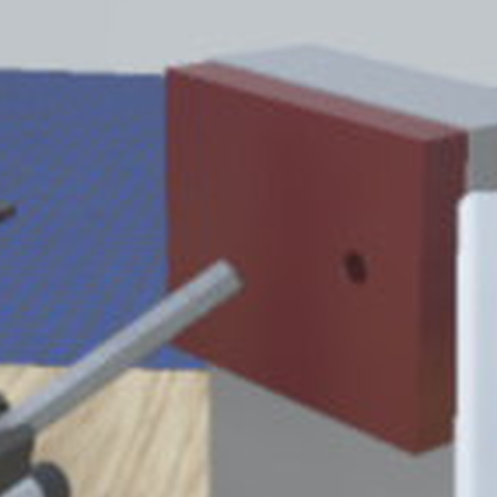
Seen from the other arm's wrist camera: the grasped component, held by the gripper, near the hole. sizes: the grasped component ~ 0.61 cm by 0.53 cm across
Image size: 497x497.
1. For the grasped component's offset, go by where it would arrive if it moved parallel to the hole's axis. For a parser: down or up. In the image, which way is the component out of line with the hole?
up
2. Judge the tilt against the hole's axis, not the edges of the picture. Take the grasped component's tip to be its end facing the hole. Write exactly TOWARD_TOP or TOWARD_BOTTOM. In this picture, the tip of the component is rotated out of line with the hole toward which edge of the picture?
TOWARD_TOP
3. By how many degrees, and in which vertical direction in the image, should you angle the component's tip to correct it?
21° down
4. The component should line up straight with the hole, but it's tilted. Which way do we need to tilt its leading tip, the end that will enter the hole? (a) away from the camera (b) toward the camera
a
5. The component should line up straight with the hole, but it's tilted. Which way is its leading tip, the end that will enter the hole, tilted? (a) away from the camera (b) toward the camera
b
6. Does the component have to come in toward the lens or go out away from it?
out
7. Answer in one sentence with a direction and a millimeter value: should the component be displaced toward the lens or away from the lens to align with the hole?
It should be displaced 1.7 mm away from the lens.
